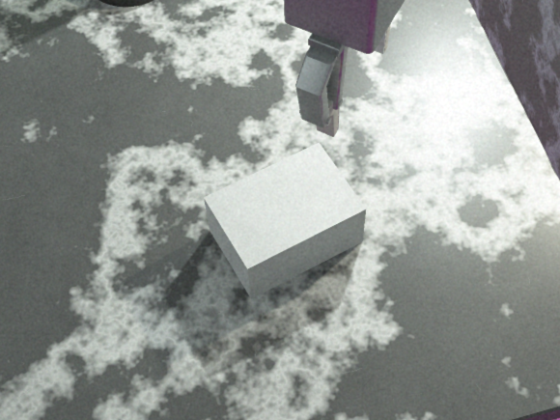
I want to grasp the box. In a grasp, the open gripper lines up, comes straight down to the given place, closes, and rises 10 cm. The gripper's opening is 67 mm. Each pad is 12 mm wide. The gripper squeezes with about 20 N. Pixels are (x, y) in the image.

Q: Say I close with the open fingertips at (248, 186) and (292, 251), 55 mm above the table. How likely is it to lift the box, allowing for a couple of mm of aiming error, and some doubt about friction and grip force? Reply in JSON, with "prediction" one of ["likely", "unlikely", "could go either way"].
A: {"prediction": "unlikely"}
